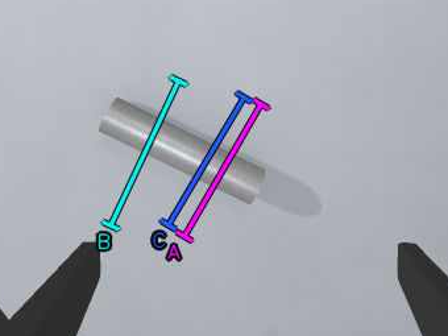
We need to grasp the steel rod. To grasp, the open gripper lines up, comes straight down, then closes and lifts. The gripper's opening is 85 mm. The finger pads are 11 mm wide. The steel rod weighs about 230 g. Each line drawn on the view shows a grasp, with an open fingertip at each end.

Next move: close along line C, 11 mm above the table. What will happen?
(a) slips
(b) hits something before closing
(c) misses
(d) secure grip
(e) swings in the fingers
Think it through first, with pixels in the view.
Open fingertips: [168, 225] and [244, 97]
Way in: clear.
The fingers overlap it by 9 mm from their tips.
Width at the pads: 20 mm
Once gripped, the pads press on it about 5° from head-on.
Weight: about 230 g
Center of mass: [183, 150], 14 mm horizontally from the middle of where it's gripped
The pads can hold that.
Answer: d
